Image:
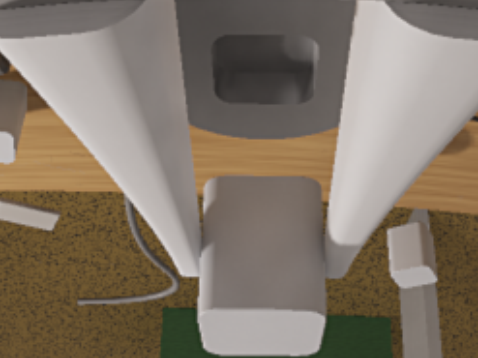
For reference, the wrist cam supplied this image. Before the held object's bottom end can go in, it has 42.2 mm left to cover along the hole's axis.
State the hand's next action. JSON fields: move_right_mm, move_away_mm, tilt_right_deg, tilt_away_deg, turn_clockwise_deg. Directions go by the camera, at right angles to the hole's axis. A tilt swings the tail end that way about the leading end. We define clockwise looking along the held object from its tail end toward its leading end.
{"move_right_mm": 0.1, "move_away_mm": 0.2, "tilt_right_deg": 0, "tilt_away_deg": 0, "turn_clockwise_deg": 0}
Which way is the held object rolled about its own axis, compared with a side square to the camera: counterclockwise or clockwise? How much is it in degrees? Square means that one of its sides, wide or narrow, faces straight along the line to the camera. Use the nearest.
0°
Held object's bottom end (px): [262, 206]
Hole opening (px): [264, 71]
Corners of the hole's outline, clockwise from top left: [209, 34], [320, 35], [313, 105], [215, 103]
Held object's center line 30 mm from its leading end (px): [262, 330]
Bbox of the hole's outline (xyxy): [209, 34, 320, 105]
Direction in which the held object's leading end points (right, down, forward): [0.01, -0.94, 0.35]
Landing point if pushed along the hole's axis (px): [264, 70]
